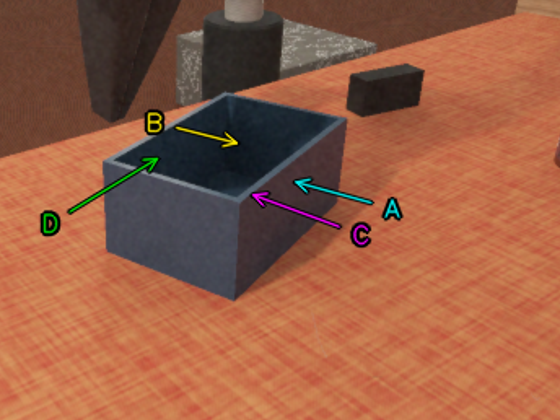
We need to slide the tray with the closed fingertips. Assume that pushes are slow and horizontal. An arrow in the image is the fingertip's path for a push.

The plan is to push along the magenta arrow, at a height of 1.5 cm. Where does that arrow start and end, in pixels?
From [339, 226] to [253, 195]

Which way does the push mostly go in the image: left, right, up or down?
left

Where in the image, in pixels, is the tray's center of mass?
[228, 193]

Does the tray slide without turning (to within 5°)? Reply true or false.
false
